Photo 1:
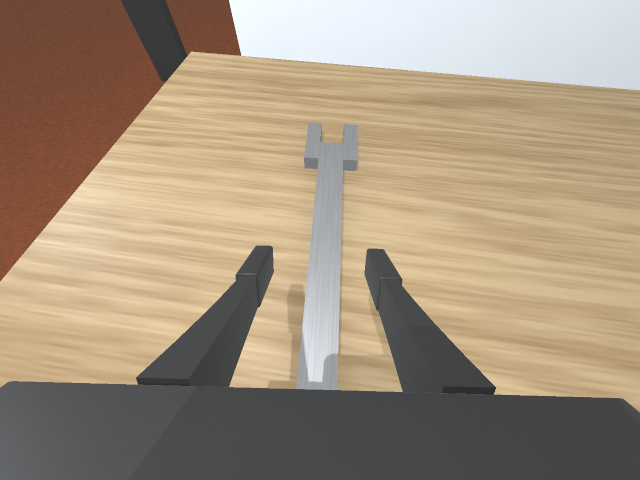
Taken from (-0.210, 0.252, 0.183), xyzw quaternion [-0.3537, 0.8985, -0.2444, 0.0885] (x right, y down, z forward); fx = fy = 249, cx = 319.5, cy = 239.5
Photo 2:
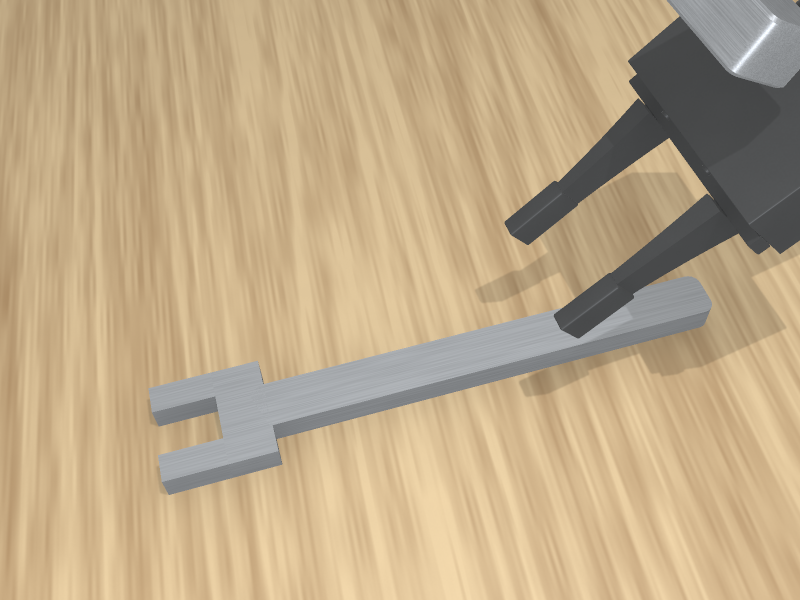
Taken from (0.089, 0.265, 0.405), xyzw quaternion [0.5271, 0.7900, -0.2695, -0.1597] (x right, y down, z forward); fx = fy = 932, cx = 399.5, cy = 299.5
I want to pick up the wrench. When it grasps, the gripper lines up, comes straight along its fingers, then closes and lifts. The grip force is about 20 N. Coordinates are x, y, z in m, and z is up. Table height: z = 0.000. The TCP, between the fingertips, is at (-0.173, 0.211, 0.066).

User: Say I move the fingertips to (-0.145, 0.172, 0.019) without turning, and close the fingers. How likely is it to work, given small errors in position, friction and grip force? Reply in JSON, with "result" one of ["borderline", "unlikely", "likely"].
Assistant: {"result": "borderline"}

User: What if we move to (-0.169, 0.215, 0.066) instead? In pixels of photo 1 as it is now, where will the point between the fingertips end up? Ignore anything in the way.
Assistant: (307, 262)

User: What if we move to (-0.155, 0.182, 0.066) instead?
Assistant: (330, 210)
